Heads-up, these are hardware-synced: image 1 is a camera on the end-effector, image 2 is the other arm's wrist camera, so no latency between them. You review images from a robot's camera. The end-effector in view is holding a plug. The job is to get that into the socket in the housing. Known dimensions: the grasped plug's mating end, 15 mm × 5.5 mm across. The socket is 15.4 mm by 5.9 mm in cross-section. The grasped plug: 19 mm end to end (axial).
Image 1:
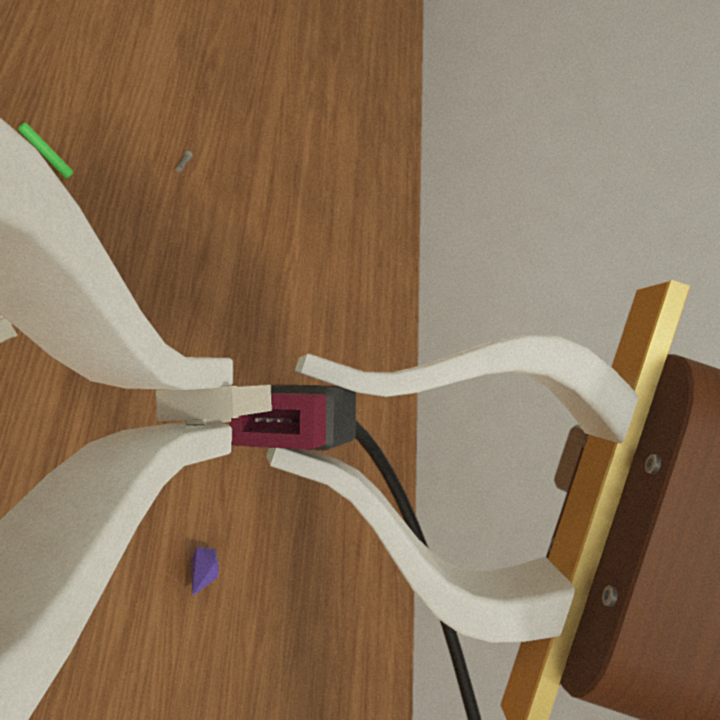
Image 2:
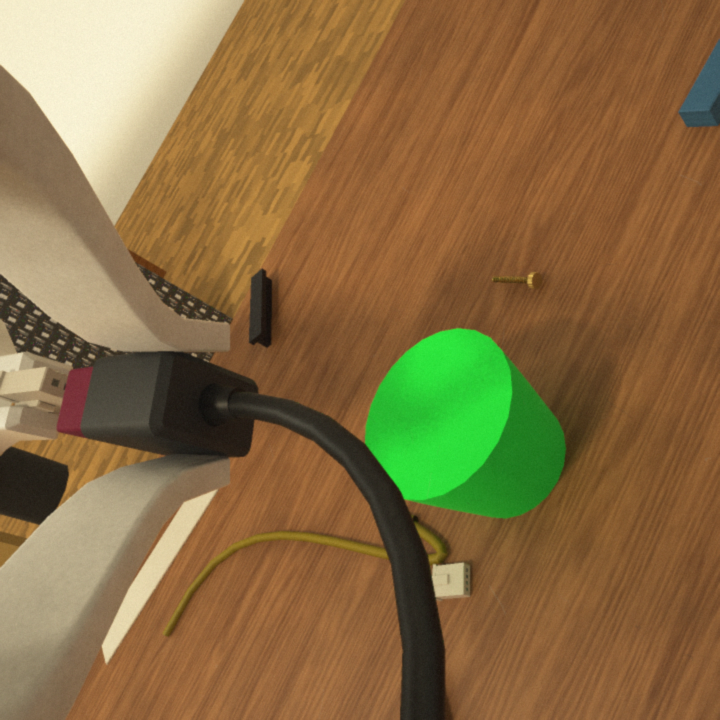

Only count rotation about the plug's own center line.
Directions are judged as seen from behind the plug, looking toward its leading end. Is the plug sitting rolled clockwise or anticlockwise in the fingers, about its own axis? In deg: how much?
4° anticlockwise
